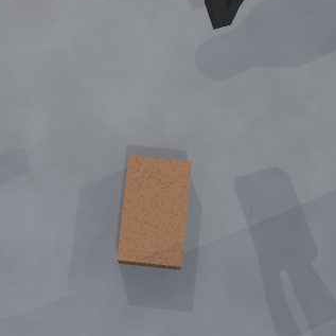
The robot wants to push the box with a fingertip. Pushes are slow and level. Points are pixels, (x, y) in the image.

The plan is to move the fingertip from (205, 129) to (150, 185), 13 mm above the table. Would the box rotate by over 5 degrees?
Yes
